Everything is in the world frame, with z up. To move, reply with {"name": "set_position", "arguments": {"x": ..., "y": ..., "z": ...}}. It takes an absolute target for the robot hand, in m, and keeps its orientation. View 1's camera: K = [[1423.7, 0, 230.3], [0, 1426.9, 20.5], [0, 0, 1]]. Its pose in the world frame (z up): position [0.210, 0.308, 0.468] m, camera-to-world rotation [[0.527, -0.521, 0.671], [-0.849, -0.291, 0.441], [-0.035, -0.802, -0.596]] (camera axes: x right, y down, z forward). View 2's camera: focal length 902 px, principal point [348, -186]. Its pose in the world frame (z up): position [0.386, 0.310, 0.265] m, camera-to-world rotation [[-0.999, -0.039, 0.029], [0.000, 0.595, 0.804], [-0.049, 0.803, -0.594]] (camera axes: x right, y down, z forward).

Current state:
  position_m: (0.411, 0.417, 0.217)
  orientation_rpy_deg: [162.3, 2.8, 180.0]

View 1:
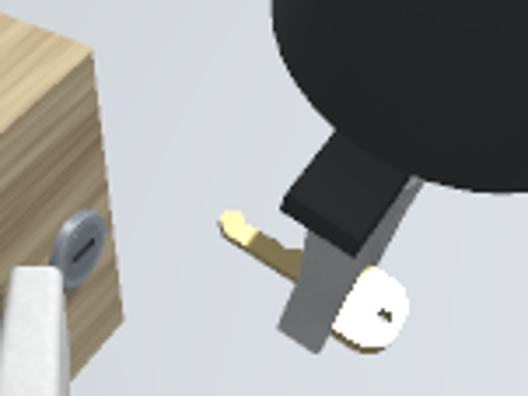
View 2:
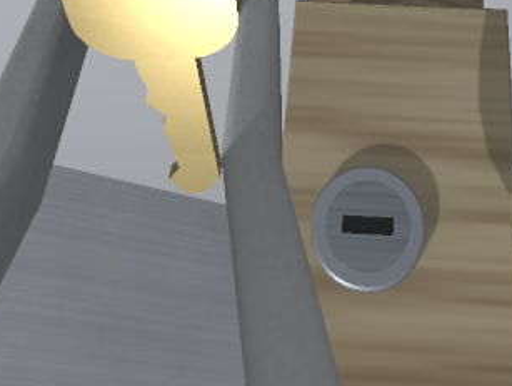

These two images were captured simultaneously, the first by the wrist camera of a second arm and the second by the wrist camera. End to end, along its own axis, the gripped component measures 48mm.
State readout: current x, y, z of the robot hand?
(0.411, 0.417, 0.217)
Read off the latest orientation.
[162.3, 2.8, 180.0]
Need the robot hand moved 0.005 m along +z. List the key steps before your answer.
Now at (0.411, 0.417, 0.217)
Move by (0.000, 0.000, 0.005)
x: 0.411 + 0.000 = 0.411
y: 0.417 + 0.000 = 0.417
z: 0.217 + 0.005 = 0.222
So: {"name": "set_position", "arguments": {"x": 0.411, "y": 0.417, "z": 0.222}}
